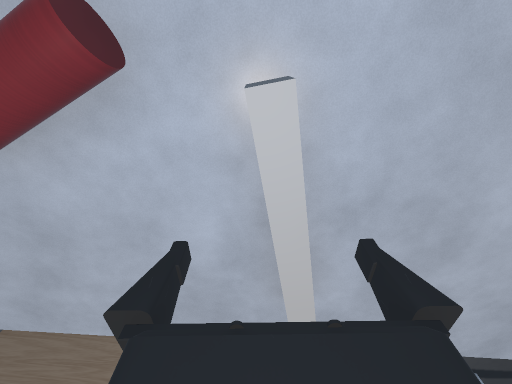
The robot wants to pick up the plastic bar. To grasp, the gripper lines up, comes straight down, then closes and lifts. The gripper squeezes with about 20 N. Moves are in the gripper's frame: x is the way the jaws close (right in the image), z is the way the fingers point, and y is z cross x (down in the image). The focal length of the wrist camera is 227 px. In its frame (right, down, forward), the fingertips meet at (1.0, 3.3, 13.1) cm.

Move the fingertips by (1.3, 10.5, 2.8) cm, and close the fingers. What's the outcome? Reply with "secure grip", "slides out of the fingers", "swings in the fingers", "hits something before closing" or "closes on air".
secure grip
